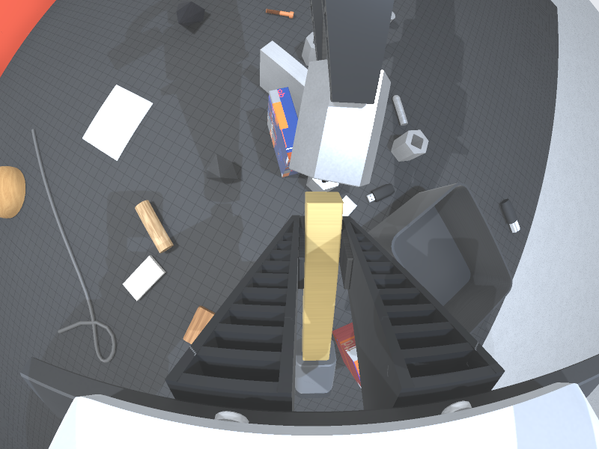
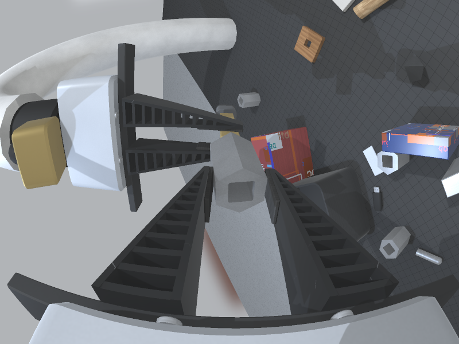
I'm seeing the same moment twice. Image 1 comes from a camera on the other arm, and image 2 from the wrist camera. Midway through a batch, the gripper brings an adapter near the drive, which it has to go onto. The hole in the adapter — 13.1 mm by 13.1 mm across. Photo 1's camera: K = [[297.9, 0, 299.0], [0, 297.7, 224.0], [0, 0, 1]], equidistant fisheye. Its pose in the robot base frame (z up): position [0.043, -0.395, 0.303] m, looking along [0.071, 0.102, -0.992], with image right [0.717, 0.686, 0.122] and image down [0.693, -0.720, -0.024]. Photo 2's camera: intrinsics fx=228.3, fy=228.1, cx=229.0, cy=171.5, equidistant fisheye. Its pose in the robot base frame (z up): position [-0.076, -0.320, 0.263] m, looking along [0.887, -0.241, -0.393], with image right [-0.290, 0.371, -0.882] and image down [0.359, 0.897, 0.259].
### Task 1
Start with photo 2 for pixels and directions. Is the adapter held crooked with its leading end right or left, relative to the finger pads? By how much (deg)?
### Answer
8° left
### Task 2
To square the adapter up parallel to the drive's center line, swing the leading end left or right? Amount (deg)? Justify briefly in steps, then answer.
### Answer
Leading end at (230, 152)
30 mm back along its center line: (238, 182)
If it were straight, that would be at (233, 173)
The difference has a component of 4.0 px right
At about 1.95 px/mm, that's 4.0 / 1.95 = 2.1 mm
Its back end leans asin(2.1 / 30) = 4° that way, so its leading end points left
Final answer: 4° right
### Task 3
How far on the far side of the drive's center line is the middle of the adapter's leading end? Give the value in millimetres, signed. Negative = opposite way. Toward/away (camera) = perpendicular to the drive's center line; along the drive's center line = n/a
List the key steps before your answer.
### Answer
Photo 2: leading end at (230, 152), drive at (230, 145)
Photo 1: leading end at (330, 176), drive at (323, 197)
Let g be the gap along the axis, d the offset away from photo 2's camera, and s the offset to the right in photo 2
s ≈ -0.5 mm
In photo 2 it looks 4.4 mm out along the axis: 0.33 g + 0.94 d + 0.01 s = 4.4
In photo 1 it looks 7.3 mm out along the axis: 0.95 g + 0.09 d + 0.3 s = 7.3
Solving: g = 7.7 mm, d = 2.0 mm
Final answer: 2.0
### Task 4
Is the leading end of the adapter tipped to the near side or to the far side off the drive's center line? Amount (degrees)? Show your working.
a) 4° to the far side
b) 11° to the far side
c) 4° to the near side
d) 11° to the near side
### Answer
If it were straight, the adapter would be seen about 21° from end-on
It's seen about 32° from end-on
Its back end leans 32 - 21 = 11° to the far side, so its leading end points to the near side
Final answer: d
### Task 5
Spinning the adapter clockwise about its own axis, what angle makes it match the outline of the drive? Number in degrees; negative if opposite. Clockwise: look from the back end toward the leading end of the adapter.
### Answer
2
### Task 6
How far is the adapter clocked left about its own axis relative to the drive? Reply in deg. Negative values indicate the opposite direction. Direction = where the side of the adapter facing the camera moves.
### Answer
2
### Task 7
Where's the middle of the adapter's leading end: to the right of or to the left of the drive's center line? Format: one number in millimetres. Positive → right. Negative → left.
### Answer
-0.5
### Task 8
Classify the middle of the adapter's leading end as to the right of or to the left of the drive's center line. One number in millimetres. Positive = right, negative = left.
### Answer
-0.5
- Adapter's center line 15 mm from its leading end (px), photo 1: (338, 134)
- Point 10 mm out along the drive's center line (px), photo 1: (324, 169)
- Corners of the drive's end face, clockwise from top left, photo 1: (305, 191), (338, 191), (343, 203), (306, 203)
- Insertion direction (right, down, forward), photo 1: [-0.01, 0.91, 0.40]
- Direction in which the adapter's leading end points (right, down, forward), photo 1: [-0.19, 0.94, 0.30]
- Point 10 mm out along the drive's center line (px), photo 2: (231, 150)
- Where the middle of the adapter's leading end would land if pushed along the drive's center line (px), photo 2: (229, 148)
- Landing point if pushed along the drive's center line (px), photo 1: (329, 197)
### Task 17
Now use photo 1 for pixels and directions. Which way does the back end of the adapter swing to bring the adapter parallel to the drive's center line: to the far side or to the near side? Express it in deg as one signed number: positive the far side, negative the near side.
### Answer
-7
